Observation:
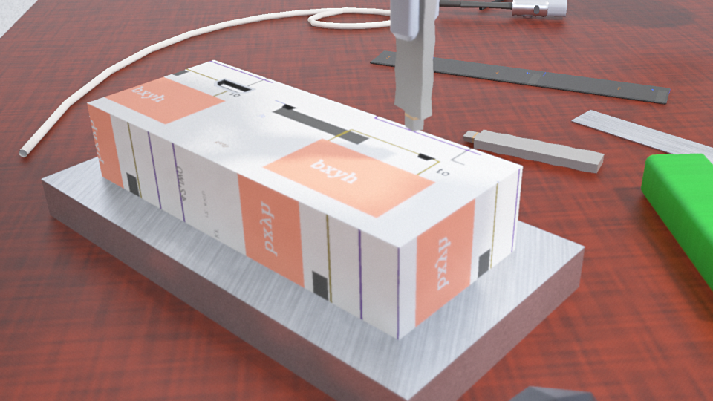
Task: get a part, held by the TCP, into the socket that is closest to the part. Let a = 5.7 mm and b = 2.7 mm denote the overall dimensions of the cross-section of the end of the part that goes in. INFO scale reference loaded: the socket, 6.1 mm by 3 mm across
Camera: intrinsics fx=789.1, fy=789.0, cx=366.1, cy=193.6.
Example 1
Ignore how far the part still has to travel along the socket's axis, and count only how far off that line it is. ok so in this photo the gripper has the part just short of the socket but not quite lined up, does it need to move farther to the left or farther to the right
farther to the right

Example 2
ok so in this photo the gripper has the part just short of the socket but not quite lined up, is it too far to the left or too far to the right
too far to the left

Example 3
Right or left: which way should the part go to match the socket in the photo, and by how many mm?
Right, 3.6 mm

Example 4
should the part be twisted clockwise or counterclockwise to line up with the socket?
counterclockwise

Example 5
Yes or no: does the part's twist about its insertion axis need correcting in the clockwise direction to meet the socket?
No

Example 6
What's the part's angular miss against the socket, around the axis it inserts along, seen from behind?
8 degrees clockwise

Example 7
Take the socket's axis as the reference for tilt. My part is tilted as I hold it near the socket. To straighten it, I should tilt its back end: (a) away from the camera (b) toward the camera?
a
